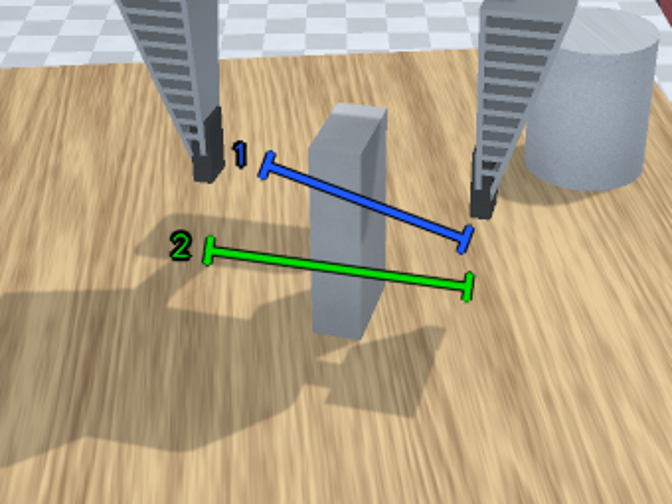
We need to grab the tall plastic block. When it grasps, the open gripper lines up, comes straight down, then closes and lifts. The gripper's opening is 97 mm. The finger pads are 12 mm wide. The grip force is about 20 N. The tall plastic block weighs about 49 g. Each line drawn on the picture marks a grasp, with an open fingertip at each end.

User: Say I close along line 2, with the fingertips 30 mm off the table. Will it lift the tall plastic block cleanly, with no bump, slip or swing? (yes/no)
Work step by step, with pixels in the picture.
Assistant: Open fingertips: (208, 250) and (468, 287)
Way in: clear.
The fingers overlap it by 48 mm from their tips.
Width at the pads: 18 mm
Once gripped, the pads press on it head-on.
Weight: about 49 g
Center of mass: (349, 221), 18 mm horizontally from the middle of where it's gripped
The pads can hold that.
Answer: yes
